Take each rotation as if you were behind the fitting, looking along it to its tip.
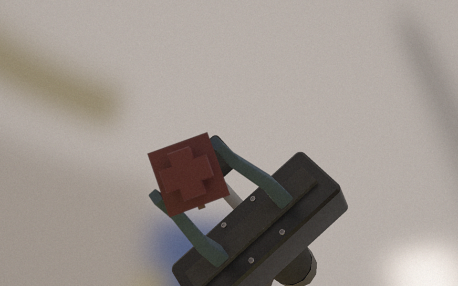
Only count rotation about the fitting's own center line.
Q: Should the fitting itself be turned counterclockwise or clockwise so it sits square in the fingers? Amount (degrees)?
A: 21.8 degrees clockwise
